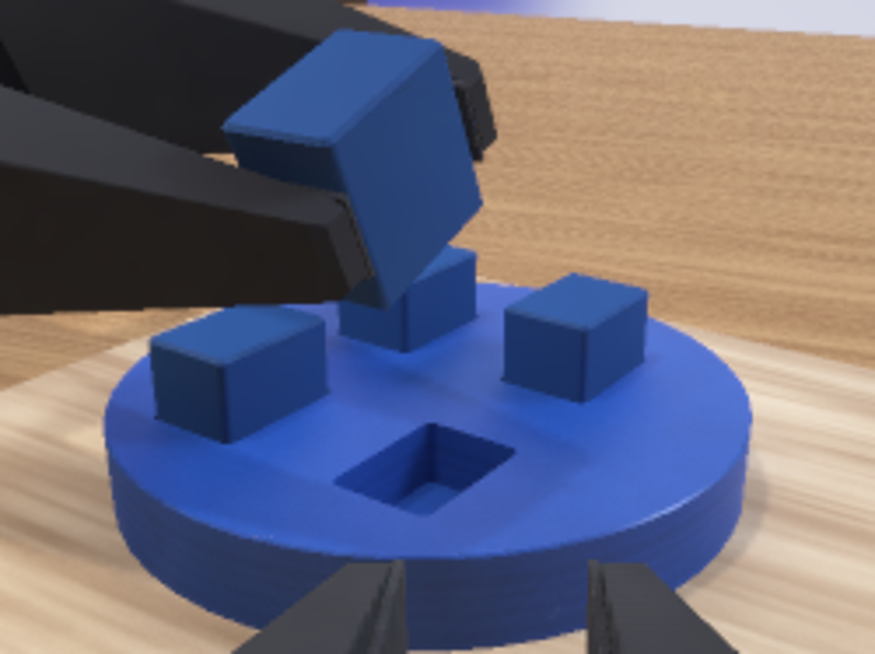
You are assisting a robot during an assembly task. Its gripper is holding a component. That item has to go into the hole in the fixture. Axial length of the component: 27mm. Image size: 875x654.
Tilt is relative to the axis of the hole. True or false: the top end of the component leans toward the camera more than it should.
True

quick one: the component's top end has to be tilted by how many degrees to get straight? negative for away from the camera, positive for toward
-18°

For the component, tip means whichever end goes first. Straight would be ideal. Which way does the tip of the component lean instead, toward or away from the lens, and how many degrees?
Away from the lens, 18°

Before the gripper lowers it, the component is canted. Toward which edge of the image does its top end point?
Left

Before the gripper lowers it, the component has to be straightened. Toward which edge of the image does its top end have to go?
Right

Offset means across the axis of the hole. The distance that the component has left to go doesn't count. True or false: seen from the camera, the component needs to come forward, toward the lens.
False

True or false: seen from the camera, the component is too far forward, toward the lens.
True

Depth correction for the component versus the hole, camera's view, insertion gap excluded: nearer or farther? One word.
farther

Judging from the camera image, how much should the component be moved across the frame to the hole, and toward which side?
5.2 mm toward the right
